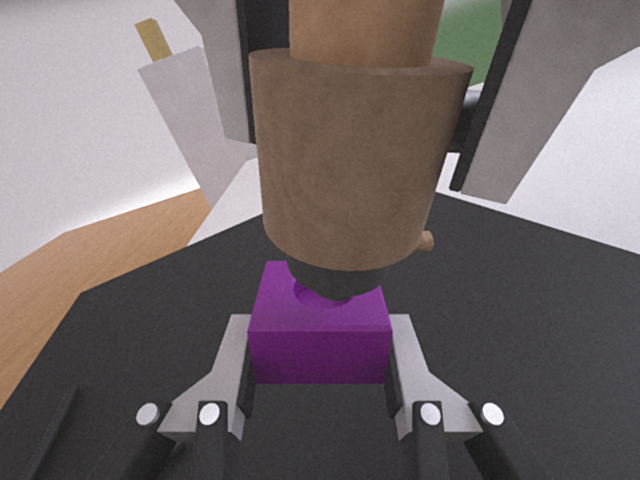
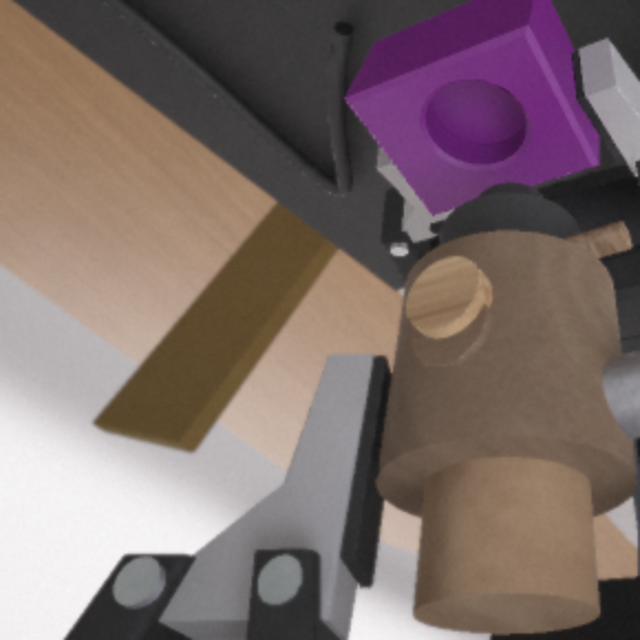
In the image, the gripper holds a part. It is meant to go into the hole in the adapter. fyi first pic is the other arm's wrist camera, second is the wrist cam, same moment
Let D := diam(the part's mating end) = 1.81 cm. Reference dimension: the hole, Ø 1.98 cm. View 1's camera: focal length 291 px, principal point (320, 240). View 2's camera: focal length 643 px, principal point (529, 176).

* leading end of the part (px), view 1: (335, 281)
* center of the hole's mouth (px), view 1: (323, 285)
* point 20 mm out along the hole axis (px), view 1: (324, 229)
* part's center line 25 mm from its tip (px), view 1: (344, 198)
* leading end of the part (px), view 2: (510, 206)
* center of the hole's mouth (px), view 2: (475, 127)
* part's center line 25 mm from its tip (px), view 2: (509, 322)
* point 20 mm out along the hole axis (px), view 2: (458, 196)
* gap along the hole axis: 11.1 mm
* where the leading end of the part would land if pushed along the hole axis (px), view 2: (516, 169)
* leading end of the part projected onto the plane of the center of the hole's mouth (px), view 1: (334, 312)
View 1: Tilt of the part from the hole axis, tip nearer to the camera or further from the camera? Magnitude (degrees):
further, 7.2°
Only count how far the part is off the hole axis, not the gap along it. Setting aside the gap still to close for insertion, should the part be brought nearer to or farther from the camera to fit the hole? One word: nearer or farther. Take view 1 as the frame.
farther
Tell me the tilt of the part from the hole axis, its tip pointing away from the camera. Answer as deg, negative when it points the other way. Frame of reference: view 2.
-4.5
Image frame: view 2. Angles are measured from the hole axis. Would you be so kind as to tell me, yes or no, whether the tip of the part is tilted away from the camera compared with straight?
No
